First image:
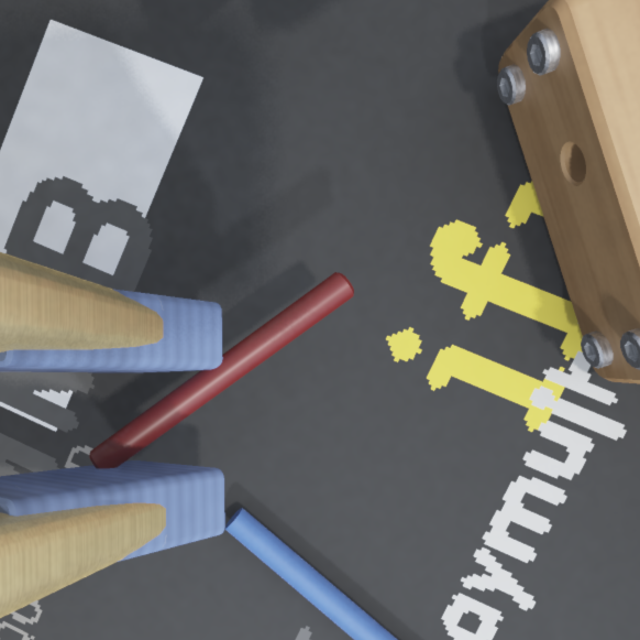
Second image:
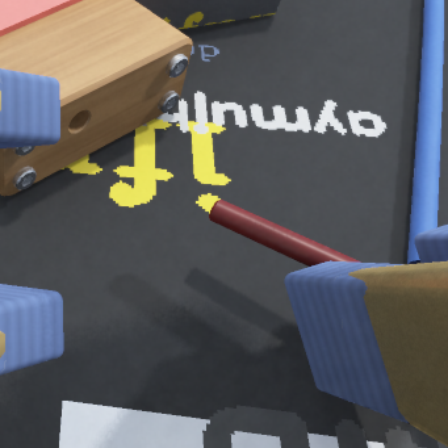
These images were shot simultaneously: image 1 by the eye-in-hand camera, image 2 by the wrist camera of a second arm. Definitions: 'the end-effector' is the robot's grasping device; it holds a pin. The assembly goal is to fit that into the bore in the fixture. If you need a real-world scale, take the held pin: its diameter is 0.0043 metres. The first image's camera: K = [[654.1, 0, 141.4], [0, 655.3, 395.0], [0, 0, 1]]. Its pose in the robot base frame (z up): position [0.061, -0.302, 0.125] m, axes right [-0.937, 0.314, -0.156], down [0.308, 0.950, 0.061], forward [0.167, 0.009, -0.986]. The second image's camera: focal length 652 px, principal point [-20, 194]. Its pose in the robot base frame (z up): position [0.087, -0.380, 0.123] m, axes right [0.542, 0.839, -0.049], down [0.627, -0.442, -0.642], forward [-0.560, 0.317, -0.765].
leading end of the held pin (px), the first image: [346, 282]
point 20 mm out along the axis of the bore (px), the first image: [422, 216]
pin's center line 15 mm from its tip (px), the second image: [295, 246]
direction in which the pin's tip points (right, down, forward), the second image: [-0.77, -0.42, 0.48]
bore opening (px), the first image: [572, 164]
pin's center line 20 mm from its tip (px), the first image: [231, 366]
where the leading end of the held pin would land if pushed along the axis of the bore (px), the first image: [585, 201]
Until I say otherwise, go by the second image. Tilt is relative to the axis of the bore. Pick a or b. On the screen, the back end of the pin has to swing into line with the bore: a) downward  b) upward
a
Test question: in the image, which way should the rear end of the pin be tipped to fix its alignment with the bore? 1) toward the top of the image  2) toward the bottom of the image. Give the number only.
2
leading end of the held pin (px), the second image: [213, 208]
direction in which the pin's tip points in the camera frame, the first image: [0.80, -0.59, -0.10]
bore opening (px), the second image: [79, 121]
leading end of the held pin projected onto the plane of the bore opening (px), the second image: [99, 110]
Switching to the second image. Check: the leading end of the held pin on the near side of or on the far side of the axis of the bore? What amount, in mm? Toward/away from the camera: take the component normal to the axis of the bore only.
3 mm to the far side
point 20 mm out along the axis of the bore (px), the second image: [145, 180]
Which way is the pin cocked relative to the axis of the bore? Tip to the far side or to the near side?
near side
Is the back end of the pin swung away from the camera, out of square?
Yes
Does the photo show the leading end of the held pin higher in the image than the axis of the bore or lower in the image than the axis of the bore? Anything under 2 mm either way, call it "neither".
higher
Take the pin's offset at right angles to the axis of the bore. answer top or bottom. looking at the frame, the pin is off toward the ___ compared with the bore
top
